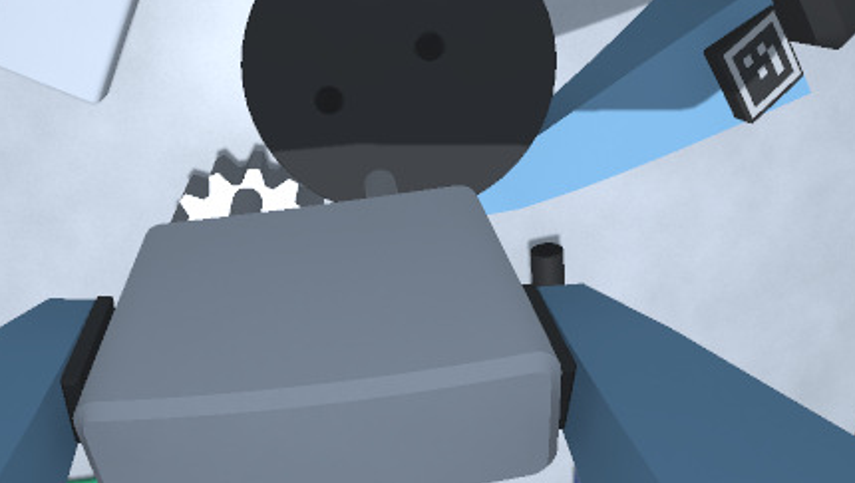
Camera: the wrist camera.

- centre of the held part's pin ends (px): (313, 191)
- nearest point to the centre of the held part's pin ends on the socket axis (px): (380, 113)
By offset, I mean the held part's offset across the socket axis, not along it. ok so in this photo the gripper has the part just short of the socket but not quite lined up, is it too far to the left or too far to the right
too far to the left
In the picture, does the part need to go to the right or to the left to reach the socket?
It needs to go to the right.
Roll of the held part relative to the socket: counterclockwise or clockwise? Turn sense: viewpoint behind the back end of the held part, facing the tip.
clockwise
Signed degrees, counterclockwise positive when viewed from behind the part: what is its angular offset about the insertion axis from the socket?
-22
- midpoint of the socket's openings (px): (379, 74)
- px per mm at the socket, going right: 6.1
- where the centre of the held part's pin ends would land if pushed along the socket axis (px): (323, 141)
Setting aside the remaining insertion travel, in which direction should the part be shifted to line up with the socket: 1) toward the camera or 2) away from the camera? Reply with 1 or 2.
1
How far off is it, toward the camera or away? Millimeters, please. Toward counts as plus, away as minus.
-12.6 mm
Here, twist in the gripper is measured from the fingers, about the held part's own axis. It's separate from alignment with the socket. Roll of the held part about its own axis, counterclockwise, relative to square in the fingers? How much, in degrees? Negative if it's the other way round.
+6
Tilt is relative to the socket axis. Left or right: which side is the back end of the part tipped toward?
Right
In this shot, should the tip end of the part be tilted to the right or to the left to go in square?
It should be tilted to the right.
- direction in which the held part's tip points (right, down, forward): [-0.01, -0.29, 0.96]
